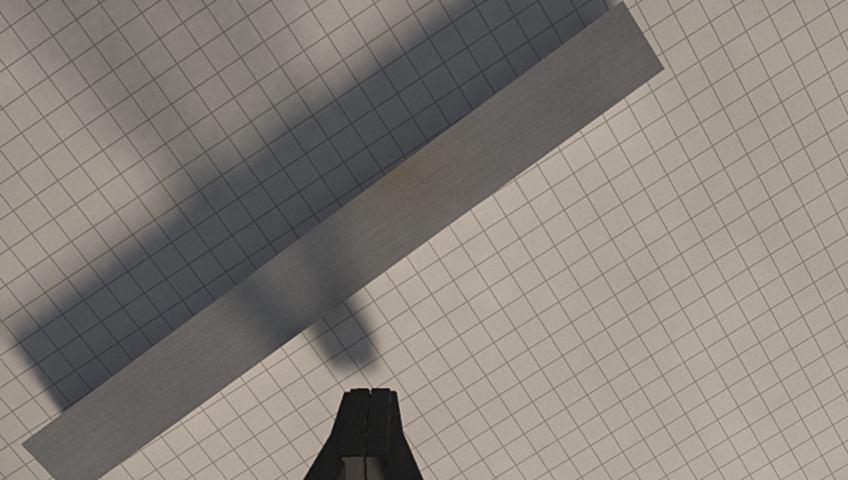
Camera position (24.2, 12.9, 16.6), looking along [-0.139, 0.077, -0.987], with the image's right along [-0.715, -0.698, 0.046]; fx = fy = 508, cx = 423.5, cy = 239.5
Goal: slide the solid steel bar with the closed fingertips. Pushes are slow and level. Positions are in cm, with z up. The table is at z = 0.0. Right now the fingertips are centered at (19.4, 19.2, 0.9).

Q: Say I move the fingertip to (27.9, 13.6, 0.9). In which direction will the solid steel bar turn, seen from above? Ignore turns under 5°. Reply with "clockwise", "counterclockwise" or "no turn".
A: clockwise
